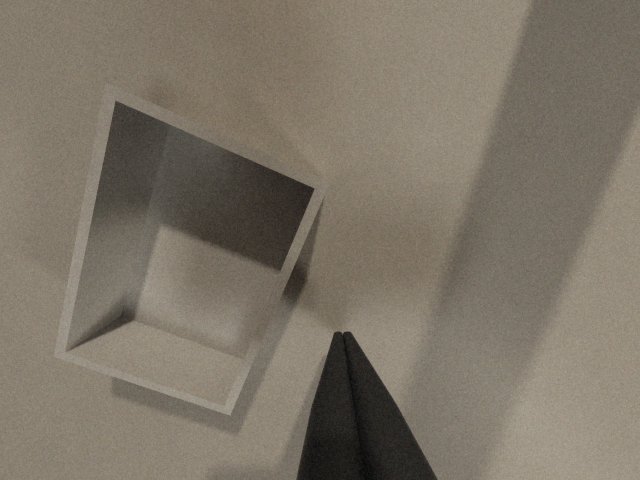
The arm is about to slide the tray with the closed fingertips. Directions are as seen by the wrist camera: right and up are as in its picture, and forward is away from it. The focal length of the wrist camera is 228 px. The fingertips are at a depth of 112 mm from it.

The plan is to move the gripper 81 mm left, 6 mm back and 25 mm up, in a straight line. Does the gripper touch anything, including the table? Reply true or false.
true
